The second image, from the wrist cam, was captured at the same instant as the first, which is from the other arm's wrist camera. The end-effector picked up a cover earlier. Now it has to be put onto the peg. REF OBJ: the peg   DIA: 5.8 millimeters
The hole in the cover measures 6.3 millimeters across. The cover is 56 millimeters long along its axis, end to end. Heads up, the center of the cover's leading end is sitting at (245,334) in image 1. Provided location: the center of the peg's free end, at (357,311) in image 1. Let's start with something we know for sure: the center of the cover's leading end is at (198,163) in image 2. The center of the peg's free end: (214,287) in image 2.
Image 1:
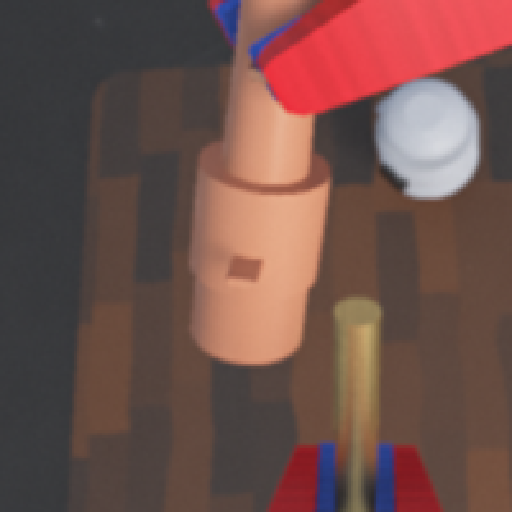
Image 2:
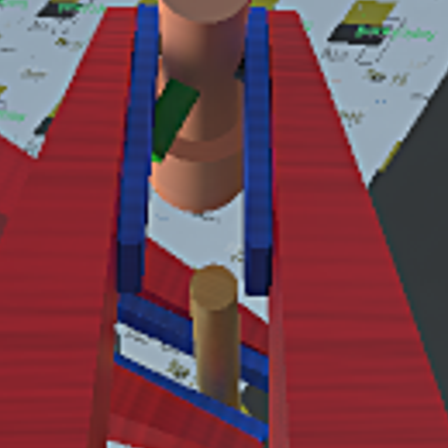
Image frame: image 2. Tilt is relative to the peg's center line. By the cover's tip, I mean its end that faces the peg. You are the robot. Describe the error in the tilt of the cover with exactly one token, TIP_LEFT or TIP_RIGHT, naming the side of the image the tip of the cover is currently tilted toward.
TIP_LEFT
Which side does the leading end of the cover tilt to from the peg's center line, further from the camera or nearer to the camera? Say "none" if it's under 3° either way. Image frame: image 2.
further
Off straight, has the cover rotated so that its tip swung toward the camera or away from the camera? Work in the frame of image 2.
Away from the camera
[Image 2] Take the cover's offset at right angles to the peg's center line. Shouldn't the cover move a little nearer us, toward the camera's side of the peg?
Yes
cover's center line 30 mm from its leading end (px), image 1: (272,98)
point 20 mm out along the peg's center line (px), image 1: (359,173)
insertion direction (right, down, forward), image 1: [-0.02, 0.82, 0.57]
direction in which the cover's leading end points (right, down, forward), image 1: [-0.15, 0.87, 0.48]
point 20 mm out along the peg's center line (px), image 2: (210,213)
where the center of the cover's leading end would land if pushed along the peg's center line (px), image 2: (199,172)
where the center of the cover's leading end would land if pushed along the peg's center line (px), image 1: (246,350)
